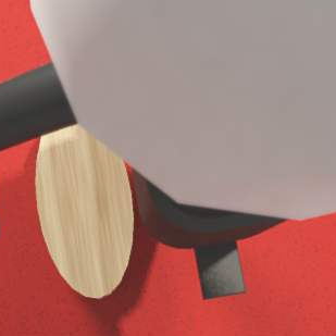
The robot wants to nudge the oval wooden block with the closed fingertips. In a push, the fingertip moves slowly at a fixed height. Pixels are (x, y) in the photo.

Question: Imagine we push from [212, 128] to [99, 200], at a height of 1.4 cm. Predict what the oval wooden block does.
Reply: It slides along with almost no turn.
